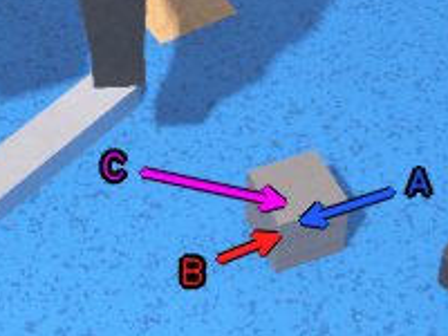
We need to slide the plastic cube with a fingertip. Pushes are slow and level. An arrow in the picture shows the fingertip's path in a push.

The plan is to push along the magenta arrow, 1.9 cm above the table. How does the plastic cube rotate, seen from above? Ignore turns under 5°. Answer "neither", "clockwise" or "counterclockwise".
clockwise
